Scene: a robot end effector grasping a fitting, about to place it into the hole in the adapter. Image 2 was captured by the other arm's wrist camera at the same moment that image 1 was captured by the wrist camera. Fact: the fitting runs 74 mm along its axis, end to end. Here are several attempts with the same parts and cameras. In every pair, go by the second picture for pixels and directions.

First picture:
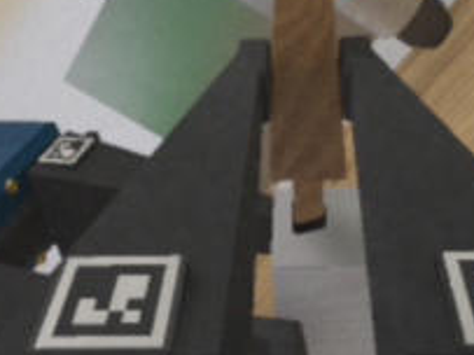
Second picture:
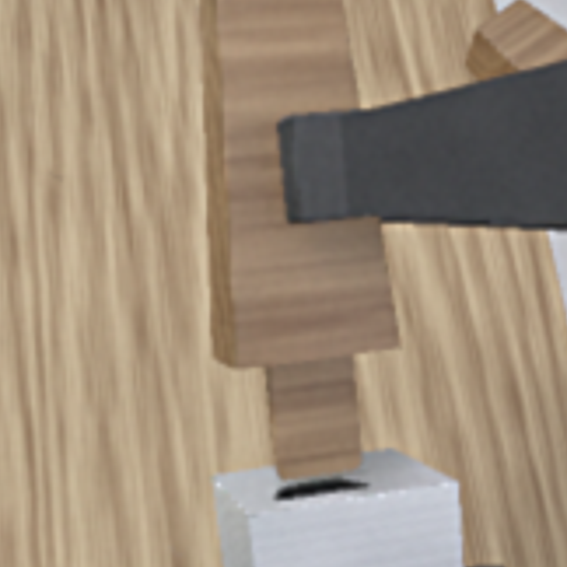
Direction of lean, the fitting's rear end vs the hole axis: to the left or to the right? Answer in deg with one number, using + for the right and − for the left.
0
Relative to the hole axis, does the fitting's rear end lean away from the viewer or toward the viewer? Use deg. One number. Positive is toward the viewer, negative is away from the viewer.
0
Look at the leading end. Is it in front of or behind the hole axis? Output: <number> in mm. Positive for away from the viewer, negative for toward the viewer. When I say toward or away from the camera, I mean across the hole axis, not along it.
0.0
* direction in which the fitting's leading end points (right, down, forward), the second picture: [0.10, 0.95, 0.31]

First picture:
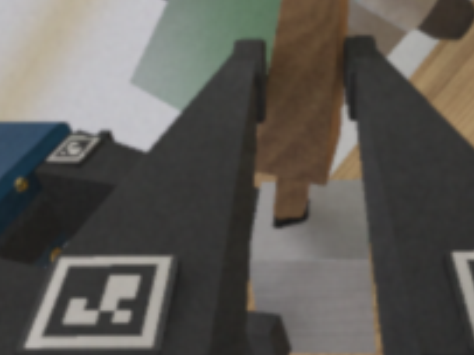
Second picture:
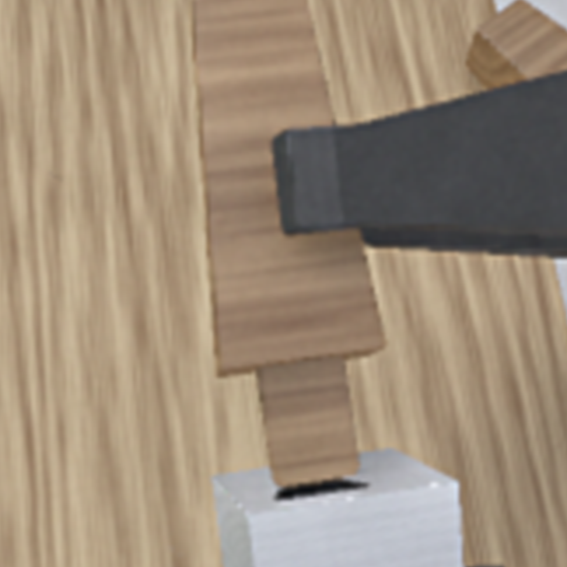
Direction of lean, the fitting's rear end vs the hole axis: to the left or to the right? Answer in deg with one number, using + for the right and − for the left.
-3
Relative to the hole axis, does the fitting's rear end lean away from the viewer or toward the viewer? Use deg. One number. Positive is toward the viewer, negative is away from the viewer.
-11
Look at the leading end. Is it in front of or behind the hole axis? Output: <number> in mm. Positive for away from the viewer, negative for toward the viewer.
-0.1
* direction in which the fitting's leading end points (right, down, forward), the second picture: [0.15, 0.98, 0.13]

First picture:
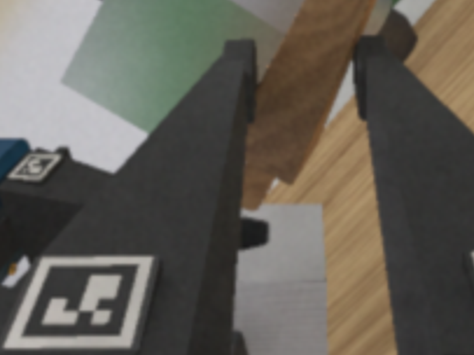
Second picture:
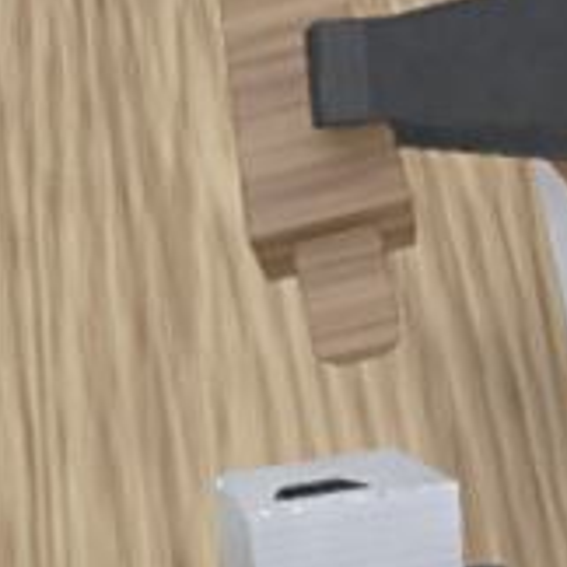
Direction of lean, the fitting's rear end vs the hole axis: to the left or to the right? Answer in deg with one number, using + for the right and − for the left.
-7
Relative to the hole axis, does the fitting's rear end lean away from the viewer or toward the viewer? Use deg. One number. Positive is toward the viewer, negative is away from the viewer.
-23
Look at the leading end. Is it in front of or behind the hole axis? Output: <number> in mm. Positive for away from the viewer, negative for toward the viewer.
+2.7
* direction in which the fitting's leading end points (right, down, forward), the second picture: [0.21, 0.97, -0.09]

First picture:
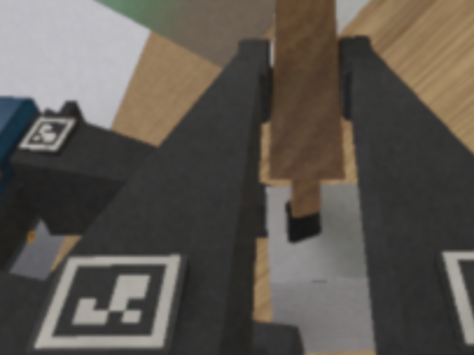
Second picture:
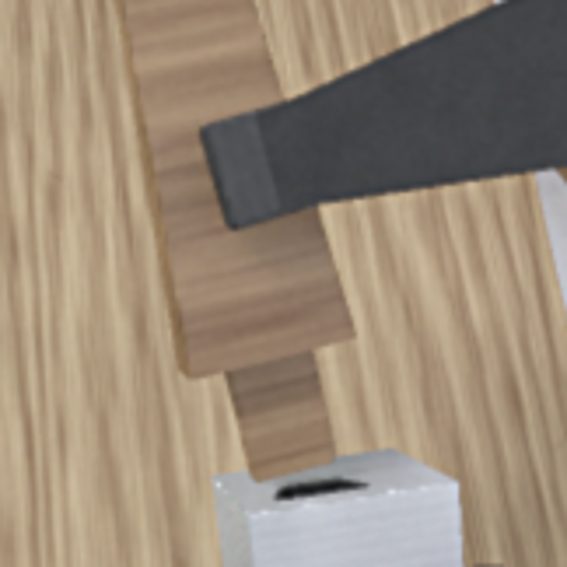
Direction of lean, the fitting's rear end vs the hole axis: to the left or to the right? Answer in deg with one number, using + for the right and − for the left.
-7
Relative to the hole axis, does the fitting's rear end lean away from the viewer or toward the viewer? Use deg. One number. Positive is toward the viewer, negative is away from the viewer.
+1
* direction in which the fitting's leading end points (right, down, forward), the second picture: [0.22, 0.92, 0.32]

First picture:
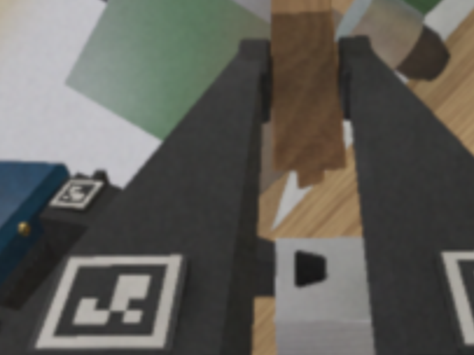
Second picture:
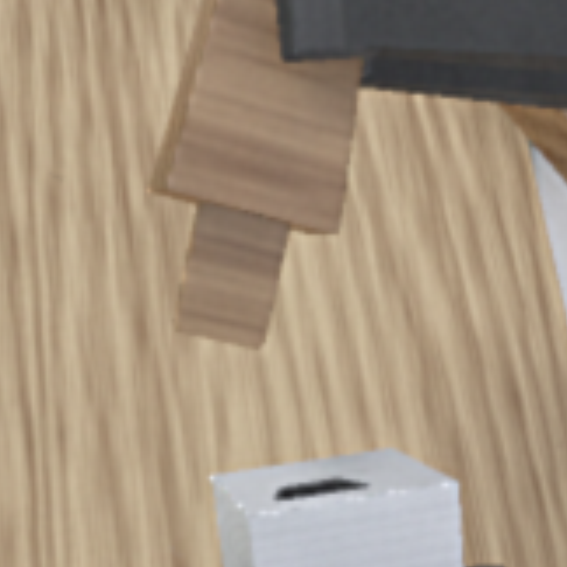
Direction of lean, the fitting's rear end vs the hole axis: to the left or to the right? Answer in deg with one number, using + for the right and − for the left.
+19
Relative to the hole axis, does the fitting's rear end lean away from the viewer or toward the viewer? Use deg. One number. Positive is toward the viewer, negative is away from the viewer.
-3
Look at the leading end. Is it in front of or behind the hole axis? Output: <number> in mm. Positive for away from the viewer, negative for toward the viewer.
-2.0
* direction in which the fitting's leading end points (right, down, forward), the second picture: [-0.23, 0.94, 0.24]

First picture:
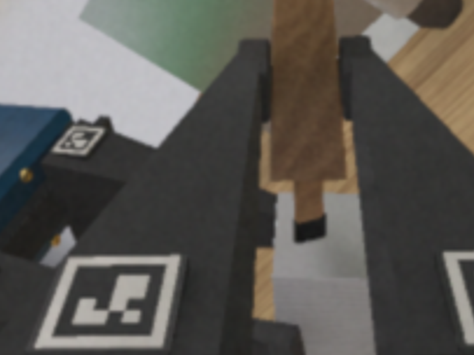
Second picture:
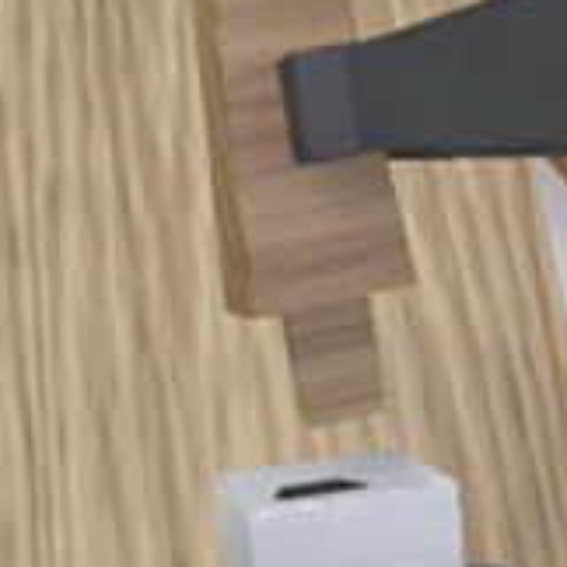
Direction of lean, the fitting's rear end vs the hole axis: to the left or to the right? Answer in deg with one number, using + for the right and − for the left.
-5
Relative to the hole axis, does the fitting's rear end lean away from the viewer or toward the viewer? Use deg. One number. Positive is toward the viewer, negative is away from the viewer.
+2
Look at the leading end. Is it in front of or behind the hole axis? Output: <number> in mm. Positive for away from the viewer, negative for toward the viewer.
+1.1
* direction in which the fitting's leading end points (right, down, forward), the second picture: [0.18, 0.92, 0.34]
